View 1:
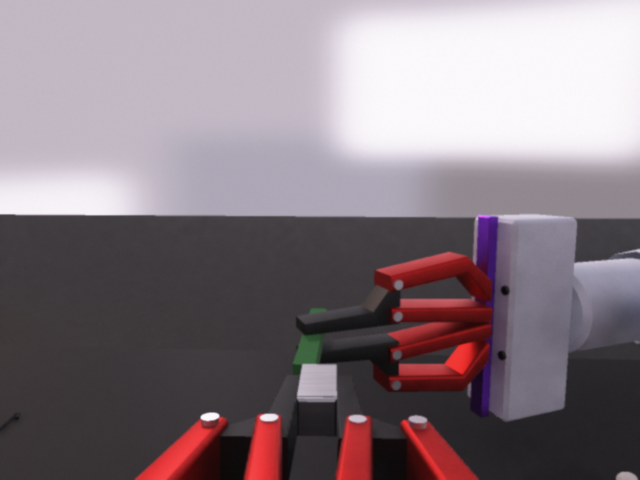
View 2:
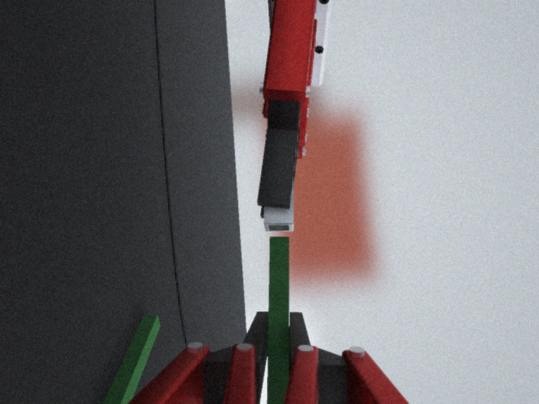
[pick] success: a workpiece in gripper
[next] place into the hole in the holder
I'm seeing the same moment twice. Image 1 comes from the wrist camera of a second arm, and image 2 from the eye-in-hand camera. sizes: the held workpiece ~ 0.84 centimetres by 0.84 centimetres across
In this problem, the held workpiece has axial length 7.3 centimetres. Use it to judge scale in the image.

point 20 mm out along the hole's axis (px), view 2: [278, 274]
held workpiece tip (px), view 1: [303, 375]
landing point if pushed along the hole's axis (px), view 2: [279, 231]
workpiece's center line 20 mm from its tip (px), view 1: [309, 354]

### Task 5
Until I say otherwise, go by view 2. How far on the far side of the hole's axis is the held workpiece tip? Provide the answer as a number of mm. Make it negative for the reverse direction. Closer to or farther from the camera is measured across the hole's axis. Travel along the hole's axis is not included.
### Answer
+5.9
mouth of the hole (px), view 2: [279, 227]
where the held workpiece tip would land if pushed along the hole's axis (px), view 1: [303, 379]
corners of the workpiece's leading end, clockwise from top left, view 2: [269, 236], [289, 236], [289, 242], [270, 242]

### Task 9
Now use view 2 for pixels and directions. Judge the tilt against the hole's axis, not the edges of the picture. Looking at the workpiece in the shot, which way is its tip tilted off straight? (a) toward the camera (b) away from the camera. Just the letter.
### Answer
b

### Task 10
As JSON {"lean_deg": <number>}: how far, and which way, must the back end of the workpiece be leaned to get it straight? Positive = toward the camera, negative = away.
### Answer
{"lean_deg": -3}
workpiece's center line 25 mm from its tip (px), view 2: [279, 297]
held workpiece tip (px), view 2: [279, 239]
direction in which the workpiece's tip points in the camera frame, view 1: [-0.07, 0.13, -0.99]
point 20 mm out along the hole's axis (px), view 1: [320, 358]
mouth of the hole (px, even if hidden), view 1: [319, 379]

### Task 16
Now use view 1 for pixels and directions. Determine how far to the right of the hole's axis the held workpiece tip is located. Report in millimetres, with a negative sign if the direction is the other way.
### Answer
-5.9

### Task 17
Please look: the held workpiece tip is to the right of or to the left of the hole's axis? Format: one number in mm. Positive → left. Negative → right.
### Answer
+5.9
